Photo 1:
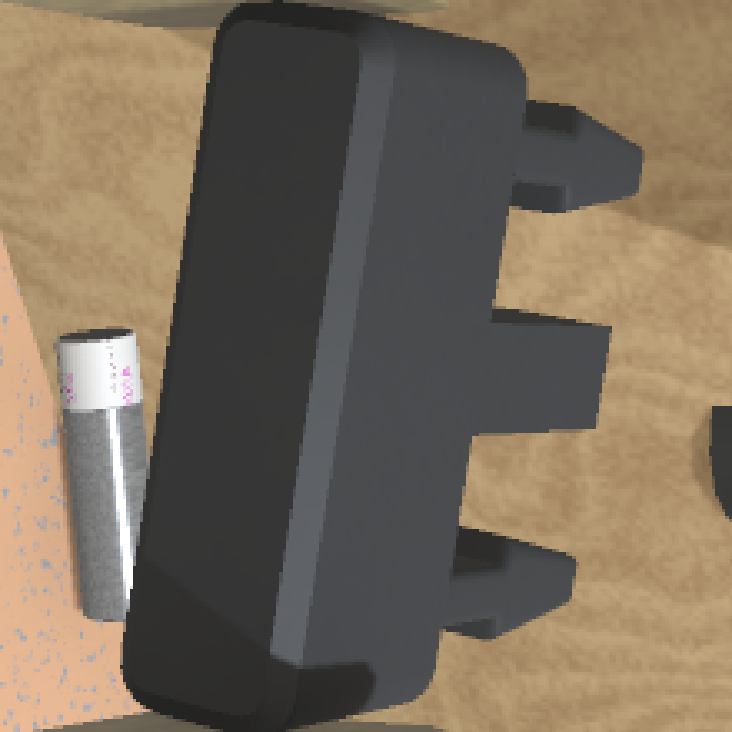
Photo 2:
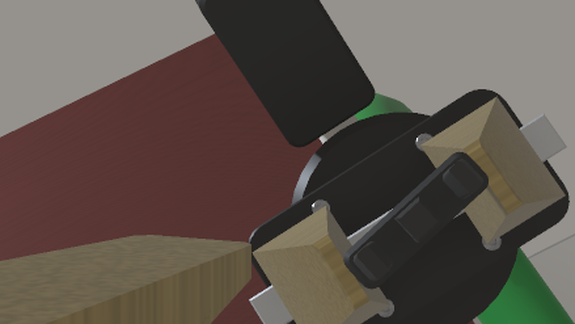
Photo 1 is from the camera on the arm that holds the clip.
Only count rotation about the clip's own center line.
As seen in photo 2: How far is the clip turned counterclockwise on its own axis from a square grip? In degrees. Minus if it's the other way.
10

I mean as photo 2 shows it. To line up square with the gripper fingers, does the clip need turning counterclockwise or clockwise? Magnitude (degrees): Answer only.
10° clockwise

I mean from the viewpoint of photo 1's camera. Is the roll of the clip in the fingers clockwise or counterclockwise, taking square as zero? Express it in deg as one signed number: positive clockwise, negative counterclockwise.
10

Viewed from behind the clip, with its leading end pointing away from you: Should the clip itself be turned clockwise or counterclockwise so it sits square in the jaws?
Counterclockwise
